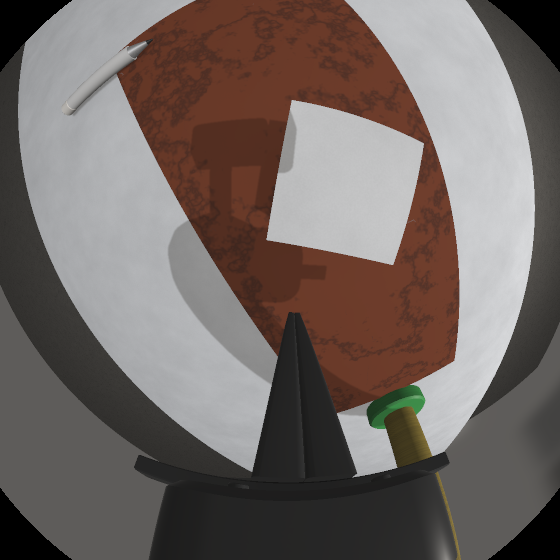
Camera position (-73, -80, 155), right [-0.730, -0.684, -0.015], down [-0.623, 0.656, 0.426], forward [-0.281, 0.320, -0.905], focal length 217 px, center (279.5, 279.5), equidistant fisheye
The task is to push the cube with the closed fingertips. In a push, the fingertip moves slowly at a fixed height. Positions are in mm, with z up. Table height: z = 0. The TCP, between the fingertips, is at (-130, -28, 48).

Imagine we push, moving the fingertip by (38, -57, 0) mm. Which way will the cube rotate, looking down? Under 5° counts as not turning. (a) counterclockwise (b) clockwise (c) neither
b

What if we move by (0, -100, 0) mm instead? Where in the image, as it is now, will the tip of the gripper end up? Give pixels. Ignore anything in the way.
(419, 204)

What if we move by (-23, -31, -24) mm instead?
(346, 290)

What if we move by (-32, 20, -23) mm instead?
(302, 340)
